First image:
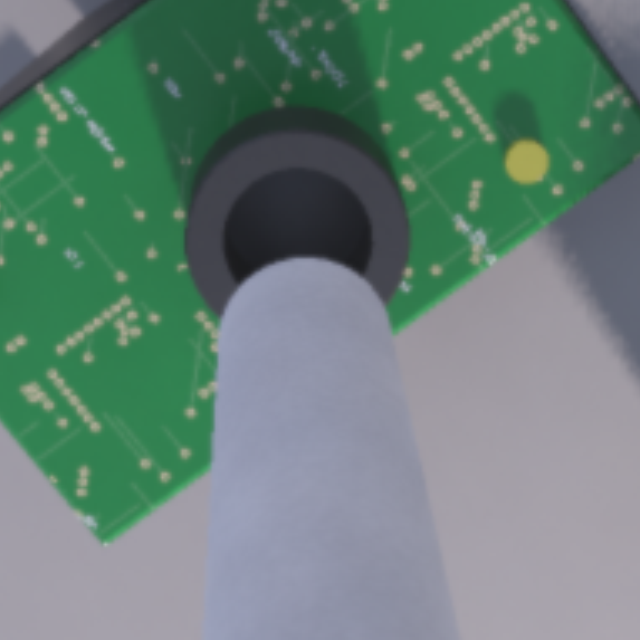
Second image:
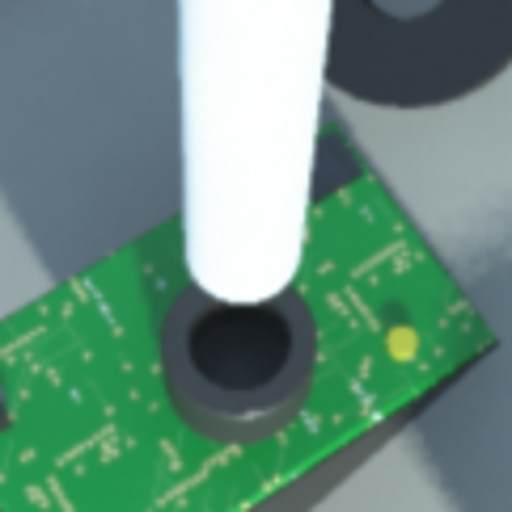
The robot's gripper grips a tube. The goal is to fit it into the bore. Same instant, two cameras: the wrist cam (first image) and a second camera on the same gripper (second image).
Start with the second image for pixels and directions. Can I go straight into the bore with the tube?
Yes. It's lined up and straight, so push it straight in.
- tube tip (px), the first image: (305, 341)
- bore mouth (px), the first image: (297, 241)
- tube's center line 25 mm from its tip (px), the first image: (312, 424)
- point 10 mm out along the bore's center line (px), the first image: (299, 262)
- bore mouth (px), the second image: (239, 340)
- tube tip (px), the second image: (243, 246)
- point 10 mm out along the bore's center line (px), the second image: (240, 319)
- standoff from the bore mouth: 42 mm
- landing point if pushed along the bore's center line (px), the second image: (239, 340)
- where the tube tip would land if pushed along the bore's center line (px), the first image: (298, 241)
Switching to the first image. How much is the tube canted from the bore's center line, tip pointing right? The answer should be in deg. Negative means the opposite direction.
0
